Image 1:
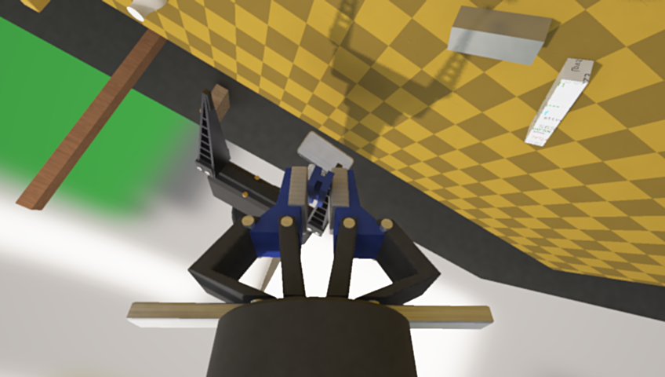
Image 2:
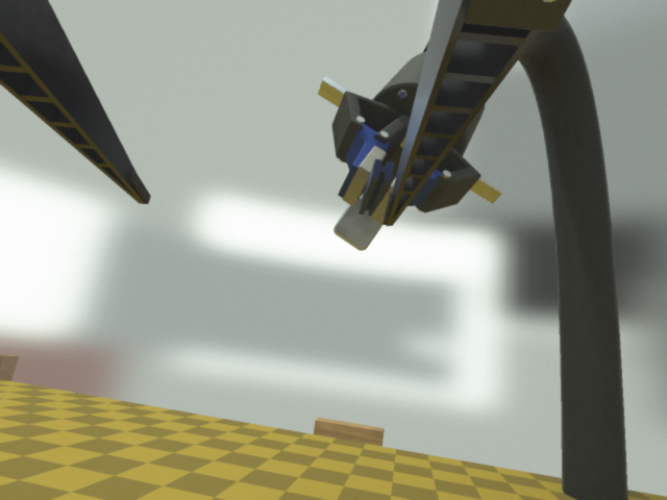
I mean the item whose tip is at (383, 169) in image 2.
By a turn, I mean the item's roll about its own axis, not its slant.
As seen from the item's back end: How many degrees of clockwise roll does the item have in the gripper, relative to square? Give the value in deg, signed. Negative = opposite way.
22

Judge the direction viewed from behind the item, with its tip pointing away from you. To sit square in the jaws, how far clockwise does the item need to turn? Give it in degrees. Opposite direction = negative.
-22
